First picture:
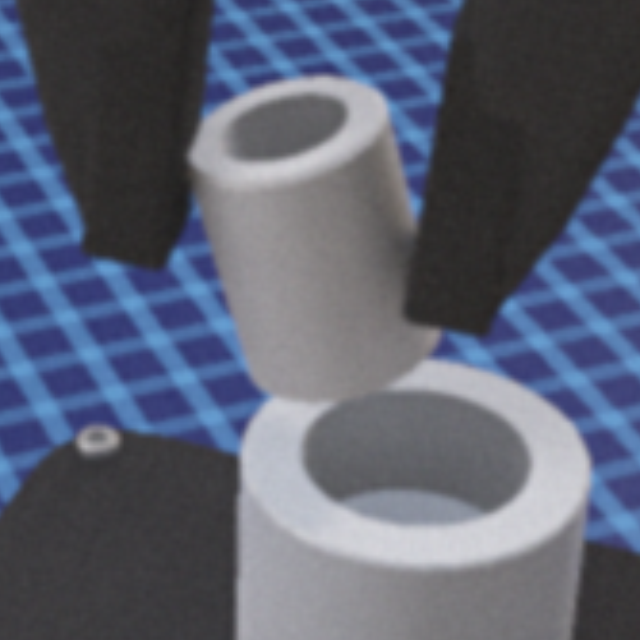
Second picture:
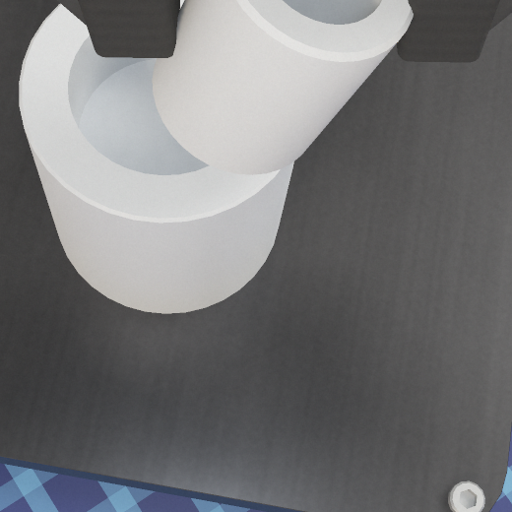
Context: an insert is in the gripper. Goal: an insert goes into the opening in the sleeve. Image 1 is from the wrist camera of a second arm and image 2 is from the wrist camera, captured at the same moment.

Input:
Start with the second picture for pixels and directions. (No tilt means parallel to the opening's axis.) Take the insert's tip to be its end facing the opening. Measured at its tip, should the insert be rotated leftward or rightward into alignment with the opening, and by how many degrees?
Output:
Rightward, 15°
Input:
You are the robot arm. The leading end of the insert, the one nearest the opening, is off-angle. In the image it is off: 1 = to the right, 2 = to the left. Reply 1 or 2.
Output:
2
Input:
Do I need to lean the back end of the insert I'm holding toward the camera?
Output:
Yes.
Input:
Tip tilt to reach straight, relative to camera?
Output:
2° away from the camera.
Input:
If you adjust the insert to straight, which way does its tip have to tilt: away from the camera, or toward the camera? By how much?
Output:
Away from the camera, 2 degrees
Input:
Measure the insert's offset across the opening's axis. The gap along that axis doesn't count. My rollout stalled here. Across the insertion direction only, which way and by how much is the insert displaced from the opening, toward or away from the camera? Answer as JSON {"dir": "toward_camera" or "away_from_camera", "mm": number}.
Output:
{"dir": "toward_camera", "mm": 4.9}
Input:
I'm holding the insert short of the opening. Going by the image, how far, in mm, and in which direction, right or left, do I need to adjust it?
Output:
8.1 mm, left
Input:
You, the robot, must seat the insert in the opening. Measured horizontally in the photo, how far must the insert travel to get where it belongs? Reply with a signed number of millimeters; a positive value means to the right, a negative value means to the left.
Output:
-8.1 mm
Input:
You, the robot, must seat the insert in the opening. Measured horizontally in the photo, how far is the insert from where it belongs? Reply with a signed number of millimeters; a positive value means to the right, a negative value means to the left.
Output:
+8.1 mm
